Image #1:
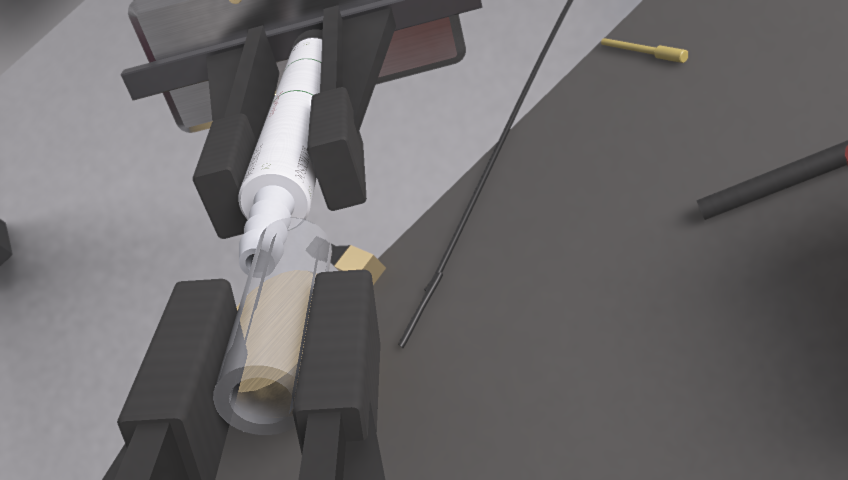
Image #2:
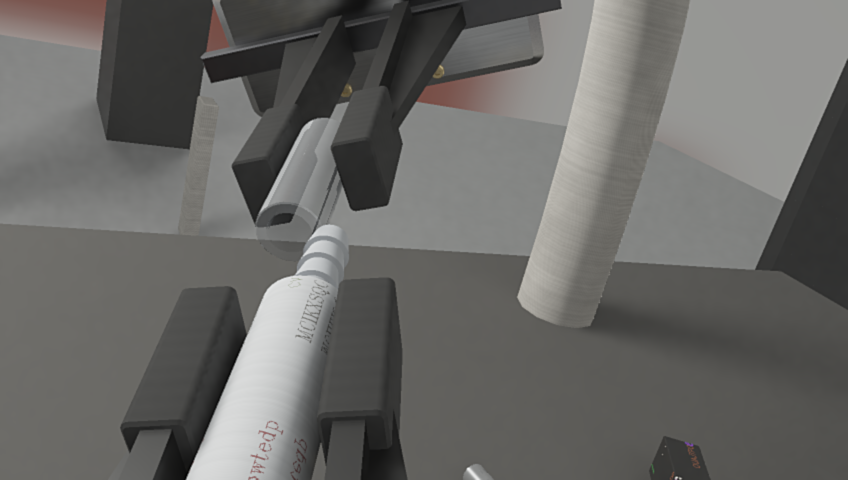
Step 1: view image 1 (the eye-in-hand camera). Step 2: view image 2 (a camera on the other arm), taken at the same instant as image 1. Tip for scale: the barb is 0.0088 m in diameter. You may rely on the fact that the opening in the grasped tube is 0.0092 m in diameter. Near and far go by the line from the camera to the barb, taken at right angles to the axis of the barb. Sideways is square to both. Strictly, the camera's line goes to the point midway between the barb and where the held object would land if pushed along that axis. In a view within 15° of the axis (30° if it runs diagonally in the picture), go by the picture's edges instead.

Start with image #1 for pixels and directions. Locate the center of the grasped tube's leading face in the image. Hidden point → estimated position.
[295, 248]
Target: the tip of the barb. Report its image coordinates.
[257, 263]
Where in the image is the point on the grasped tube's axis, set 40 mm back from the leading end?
[262, 397]
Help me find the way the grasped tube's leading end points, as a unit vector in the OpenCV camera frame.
[-0.02, -0.54, 0.84]
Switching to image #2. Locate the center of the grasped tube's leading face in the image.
[289, 233]
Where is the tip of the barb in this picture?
[331, 239]
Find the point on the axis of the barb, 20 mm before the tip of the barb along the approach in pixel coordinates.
[347, 191]
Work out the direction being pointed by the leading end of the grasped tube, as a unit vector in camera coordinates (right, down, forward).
[-0.08, 0.53, -0.84]
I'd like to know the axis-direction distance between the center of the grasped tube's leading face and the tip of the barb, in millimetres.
0.2 mm
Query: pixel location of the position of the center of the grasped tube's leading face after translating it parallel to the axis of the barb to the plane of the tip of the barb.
[289, 233]
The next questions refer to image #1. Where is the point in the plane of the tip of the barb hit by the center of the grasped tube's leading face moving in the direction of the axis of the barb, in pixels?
[295, 247]
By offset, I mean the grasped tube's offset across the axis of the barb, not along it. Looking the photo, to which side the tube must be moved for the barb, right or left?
Left
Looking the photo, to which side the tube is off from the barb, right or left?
Right
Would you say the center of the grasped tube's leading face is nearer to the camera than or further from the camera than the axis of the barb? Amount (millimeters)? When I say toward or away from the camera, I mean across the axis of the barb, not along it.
nearer, 5.6 mm
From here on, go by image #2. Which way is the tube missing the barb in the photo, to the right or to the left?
It's missing it to the left.
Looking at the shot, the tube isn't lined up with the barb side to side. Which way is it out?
Left
